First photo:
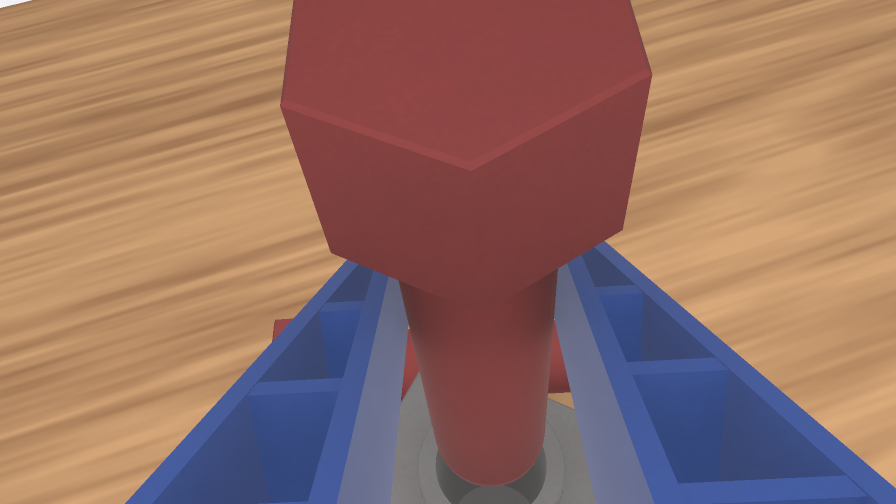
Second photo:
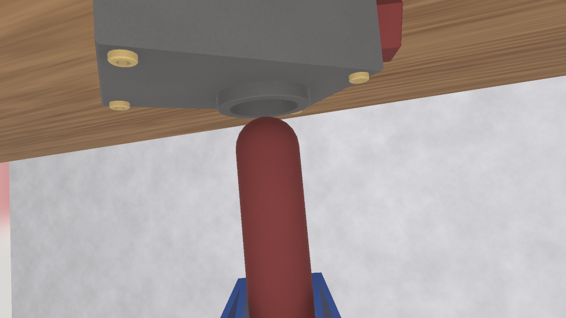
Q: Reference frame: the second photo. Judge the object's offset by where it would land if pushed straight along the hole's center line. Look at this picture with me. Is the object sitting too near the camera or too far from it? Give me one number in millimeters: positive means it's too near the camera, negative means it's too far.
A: -2.3 mm

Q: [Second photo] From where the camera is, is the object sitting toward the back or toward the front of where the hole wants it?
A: back

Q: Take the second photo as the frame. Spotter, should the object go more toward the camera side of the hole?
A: Yes
